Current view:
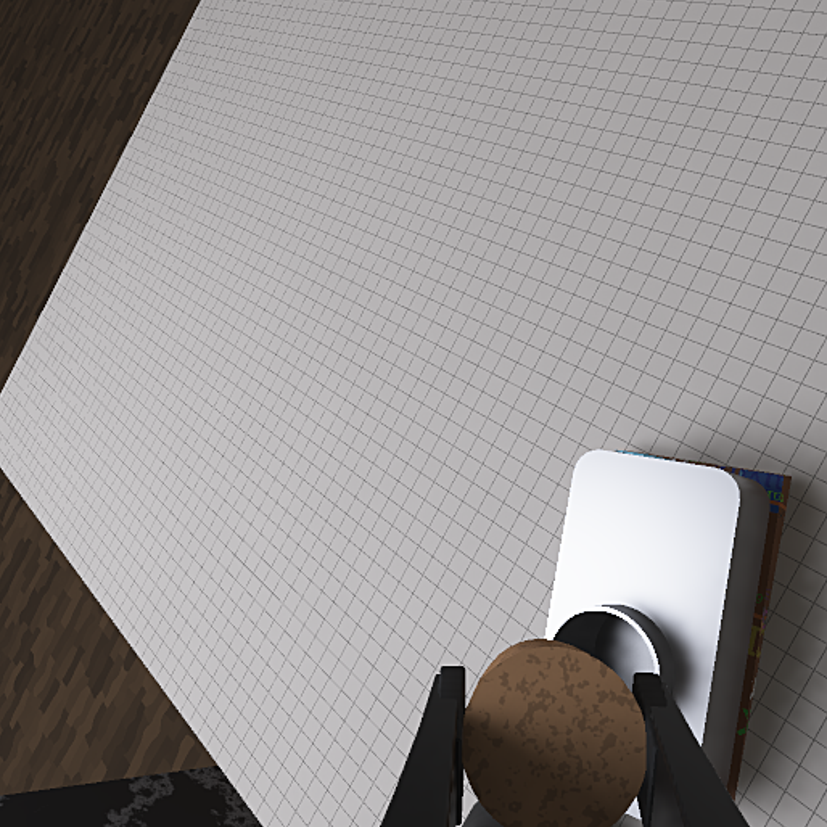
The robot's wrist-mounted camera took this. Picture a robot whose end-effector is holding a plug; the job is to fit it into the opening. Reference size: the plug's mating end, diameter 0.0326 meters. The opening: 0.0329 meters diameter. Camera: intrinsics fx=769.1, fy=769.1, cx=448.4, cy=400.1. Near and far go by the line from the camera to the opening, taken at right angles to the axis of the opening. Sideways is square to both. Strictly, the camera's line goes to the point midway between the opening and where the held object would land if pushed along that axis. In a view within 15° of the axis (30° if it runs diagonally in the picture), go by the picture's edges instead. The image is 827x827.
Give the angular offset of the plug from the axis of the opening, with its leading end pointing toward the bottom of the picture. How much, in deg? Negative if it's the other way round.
-11

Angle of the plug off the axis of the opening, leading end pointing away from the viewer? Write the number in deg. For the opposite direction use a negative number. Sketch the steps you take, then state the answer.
Leading end at (542, 706)
30 mm back along its center line: (552, 740)
If it were straight, that would be at (468, 729)
The difference has a component of 65.4 px toward the viewer
At about 4.38 px/mm, that's 65.4 / 4.38 = 14.9 mm
Its rear end leans asin(14.9 / 30) = 30° that way, so its leading end points away from the viewer
=> 30

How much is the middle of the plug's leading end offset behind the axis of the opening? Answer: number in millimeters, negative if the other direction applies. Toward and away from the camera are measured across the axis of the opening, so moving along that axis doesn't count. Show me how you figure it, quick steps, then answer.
Leading end at (542, 706), opening at (599, 670)
Gap along the axis ≈ 48.7 mm
Pushed straight in, it lands at (626, 679)
Its miss has a component of 23.1 px toward the viewer
Scale that way ≈ 3.25 px/mm
Offset = 23.1 / 3.25 = 7.1 mm
=> -7.1

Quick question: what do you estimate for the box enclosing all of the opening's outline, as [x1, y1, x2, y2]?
[547, 610, 655, 732]

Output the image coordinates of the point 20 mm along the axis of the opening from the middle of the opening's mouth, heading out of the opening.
(567, 678)

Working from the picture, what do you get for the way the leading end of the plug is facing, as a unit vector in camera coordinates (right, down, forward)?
[0.05, 0.18, 0.98]

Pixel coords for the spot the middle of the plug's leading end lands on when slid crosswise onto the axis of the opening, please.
(511, 693)
